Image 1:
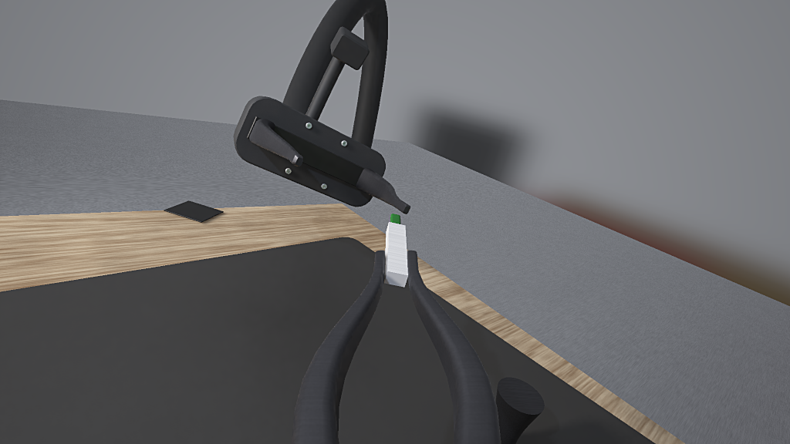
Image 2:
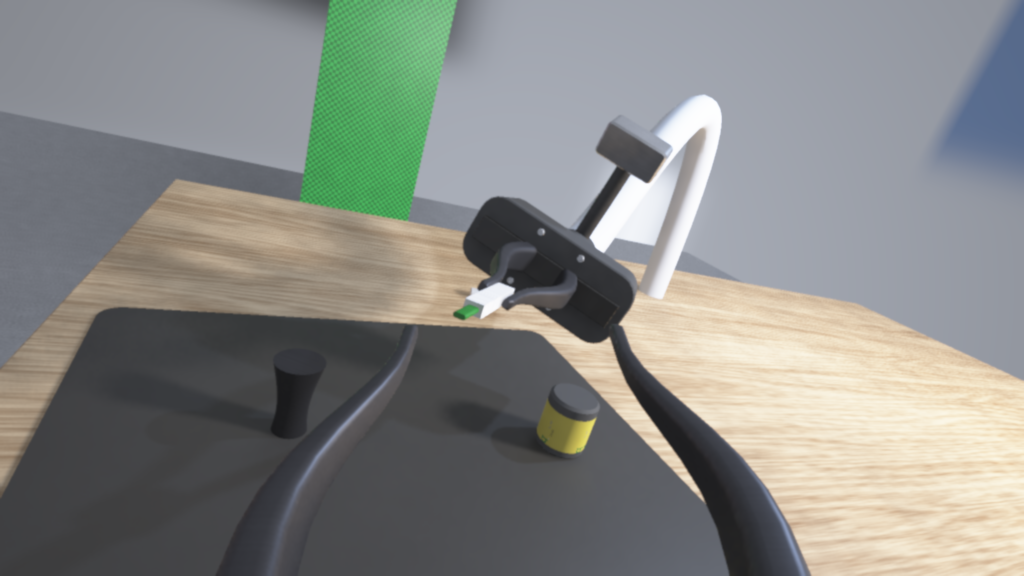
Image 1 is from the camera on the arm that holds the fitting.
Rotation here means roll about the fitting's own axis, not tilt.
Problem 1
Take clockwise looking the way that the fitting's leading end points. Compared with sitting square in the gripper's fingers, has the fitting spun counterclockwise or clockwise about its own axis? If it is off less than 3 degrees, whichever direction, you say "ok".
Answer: Clockwise
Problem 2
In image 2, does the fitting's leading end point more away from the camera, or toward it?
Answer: Toward
